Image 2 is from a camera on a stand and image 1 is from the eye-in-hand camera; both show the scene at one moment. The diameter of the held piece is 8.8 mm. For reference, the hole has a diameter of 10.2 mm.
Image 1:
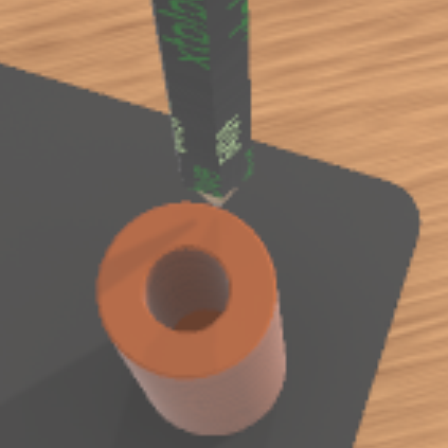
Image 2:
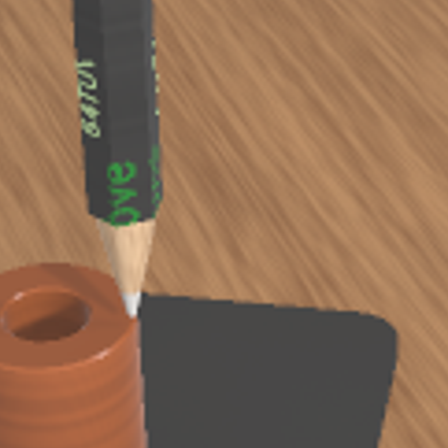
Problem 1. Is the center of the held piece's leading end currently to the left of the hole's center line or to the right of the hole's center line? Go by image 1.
right

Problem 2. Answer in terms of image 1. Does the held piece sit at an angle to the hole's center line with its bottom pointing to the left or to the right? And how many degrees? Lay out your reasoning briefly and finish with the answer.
Bottom at (218, 203)
50 mm back along its center line: (201, 29)
If it were straight, that would be at (178, 30)
The difference has a component of 21.9 px to the right
At about 11.59 px/mm, that's 21.9 / 11.59 = 1.9 mm
Its upper end leans asin(1.9 / 50) = 2° that way, so its bottom points to the left
Final answer: 2° left

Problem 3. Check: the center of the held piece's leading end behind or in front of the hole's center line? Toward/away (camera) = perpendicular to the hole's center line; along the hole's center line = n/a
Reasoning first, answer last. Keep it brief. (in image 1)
Image 1: bottom at (218, 203), hole at (186, 289)
Image 2: bottom at (132, 314), hole at (45, 313)
Let g be the gap along the axis, d the offset away from image 1's camera, and s the offset to the right in image 1
s ≈ 6.4 mm
In image 1 it looks 8.2 mm out along the axis: 0.26 g + 0.96 d - 0.06 s = 8.2
In image 2 it looks -1.0 mm out along the axis: 0.81 g + 0.16 d - 0.57 s = -1.0
Solving: g = 1.6 mm, d = 8.5 mm
Final answer: behind
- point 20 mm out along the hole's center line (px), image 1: (169, 243)
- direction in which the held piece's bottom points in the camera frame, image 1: [-0.04, 0.07, 1.00]
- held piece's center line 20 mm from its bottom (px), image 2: (123, 172)
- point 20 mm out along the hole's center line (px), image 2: (32, 170)
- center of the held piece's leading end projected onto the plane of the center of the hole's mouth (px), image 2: (133, 325)
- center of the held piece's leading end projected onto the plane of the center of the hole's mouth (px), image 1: (219, 207)
